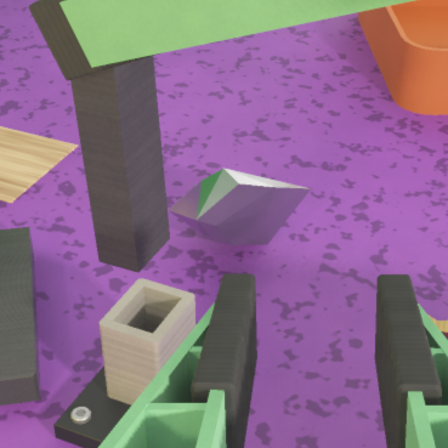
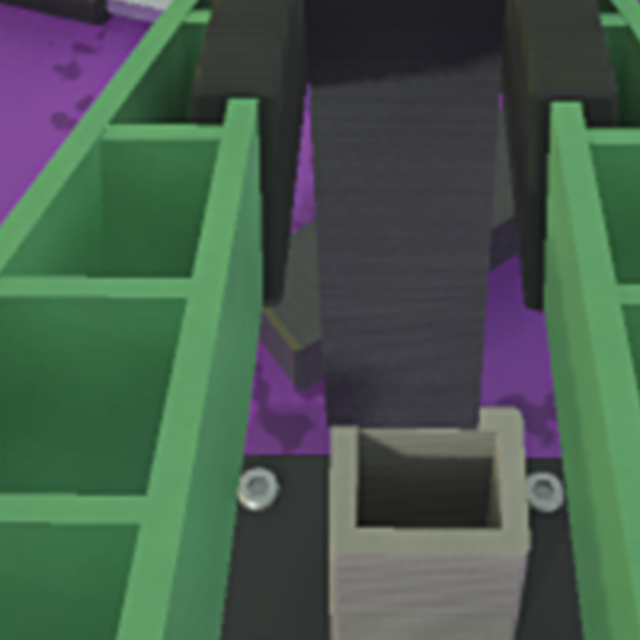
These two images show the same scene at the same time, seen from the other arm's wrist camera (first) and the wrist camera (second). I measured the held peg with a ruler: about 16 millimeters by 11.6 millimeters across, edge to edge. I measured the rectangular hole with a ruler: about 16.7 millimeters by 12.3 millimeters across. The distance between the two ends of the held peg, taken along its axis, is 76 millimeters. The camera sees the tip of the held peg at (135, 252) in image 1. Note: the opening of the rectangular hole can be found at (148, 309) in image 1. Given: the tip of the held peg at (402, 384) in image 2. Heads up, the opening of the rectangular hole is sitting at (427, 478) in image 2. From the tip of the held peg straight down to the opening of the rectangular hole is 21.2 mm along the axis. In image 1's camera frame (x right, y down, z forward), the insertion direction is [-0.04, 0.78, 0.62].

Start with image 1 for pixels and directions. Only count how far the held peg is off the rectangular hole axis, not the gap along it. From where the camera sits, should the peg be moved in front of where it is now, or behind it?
behind

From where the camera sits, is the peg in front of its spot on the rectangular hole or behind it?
in front

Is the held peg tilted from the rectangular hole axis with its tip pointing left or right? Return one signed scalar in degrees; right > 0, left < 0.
2

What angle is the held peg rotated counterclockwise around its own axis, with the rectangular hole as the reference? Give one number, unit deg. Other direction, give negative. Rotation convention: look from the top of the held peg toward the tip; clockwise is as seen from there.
-1

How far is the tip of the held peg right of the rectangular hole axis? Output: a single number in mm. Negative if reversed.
-2.2

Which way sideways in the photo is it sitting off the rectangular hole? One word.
left
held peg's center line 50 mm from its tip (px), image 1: (113, 71)
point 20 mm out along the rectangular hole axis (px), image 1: (143, 250)
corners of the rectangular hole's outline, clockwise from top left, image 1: (143, 286), (182, 297), (152, 333), (112, 320)
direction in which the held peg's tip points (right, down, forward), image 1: [0.00, 0.78, 0.63]
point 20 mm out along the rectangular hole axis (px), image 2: (433, 393)
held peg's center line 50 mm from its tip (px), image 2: (404, 88)
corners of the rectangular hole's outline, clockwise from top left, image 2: (356, 428), (497, 430), (502, 530), (355, 528)
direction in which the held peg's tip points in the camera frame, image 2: [0.02, 0.71, 0.70]
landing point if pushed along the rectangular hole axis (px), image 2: (398, 474)
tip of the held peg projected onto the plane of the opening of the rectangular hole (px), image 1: (140, 315)

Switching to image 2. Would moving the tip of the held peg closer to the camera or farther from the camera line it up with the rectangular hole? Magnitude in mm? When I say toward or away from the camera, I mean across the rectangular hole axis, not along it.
closer, 0.2 mm
